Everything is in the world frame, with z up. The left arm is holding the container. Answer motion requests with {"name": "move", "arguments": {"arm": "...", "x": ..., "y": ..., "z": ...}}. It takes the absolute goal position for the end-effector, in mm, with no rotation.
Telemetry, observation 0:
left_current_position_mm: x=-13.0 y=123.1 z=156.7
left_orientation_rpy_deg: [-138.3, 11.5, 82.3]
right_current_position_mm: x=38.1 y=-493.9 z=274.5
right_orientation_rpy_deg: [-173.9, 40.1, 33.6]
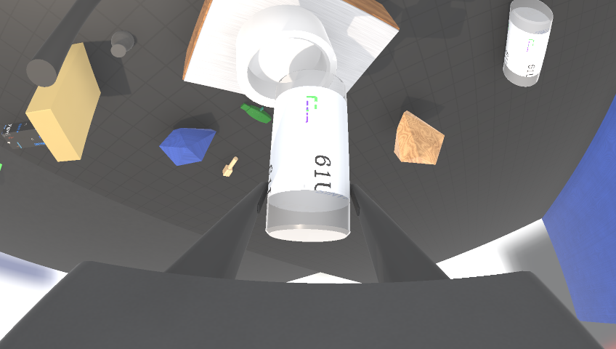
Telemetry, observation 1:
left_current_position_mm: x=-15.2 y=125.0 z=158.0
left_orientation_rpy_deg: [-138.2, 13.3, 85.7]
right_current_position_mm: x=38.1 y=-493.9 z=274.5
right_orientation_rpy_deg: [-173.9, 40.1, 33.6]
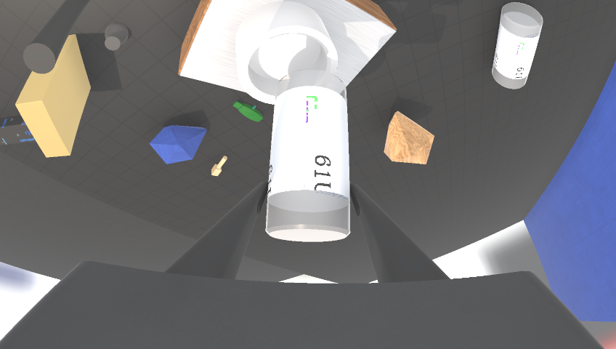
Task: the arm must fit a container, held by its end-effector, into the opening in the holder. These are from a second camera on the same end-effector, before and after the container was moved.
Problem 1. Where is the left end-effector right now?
x=-15.2 y=125.0 z=158.0
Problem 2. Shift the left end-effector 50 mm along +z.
{"name": "move", "arguments": {"arm": "left", "x": -15.2, "y": 125.0, "z": 208.0}}
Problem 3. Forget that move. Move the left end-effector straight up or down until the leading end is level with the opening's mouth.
{"name": "move", "arguments": {"arm": "left", "x": -15.2, "y": 125.0, "z": 149.8}}
